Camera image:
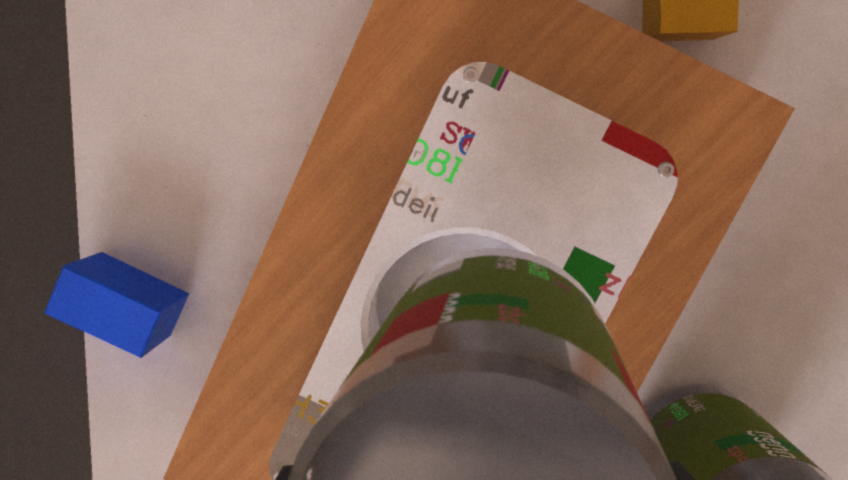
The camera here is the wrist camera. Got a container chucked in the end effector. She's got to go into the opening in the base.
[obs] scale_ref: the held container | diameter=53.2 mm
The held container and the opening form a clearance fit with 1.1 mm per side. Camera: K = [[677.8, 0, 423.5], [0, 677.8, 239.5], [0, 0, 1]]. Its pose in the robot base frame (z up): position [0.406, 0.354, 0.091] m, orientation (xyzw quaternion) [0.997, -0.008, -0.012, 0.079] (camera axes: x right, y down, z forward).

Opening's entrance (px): (464, 330)
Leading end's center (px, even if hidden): (495, 355)
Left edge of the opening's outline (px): (369, 346)
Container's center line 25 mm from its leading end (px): (492, 395)
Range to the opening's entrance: 19.6 cm
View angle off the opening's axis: 17 deg
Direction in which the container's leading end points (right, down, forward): [0.13, -0.16, 0.98]
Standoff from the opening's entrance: 30.5 mm
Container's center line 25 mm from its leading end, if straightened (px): (505, 395)
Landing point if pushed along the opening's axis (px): (487, 320)
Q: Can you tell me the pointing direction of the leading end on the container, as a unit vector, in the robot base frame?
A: [0.11, 0.00, -0.99]
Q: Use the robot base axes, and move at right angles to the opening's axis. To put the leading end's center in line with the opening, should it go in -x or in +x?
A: -x
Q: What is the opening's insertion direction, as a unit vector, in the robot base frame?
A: [0.00, 0.00, -1.00]
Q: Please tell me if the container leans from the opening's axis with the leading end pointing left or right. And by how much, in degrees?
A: 6 deg right
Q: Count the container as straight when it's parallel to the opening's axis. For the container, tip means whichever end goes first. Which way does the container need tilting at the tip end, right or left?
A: Left
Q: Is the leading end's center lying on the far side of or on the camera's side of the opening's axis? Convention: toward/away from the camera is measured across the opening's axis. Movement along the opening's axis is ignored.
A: Camera's side
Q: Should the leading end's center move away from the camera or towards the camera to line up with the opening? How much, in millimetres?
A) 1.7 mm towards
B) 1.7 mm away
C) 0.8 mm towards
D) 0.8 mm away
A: B
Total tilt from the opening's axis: 6 deg
